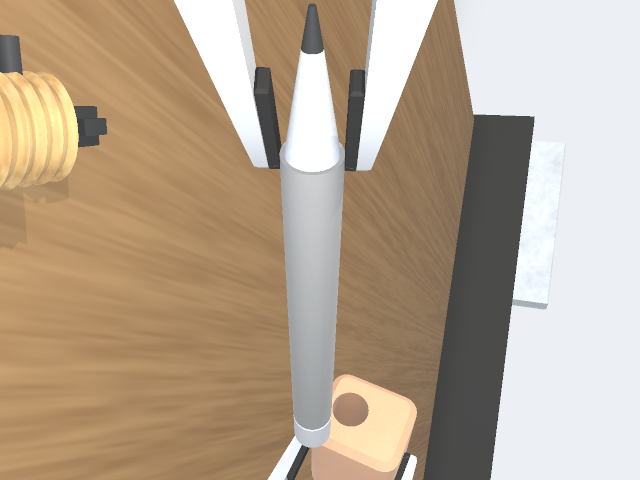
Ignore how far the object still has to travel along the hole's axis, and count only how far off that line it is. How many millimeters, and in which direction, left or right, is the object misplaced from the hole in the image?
11.9 mm, left
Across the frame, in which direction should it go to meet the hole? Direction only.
right
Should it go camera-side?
No.
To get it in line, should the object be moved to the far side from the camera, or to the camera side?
To the far side from the camera, 9.5 mm.
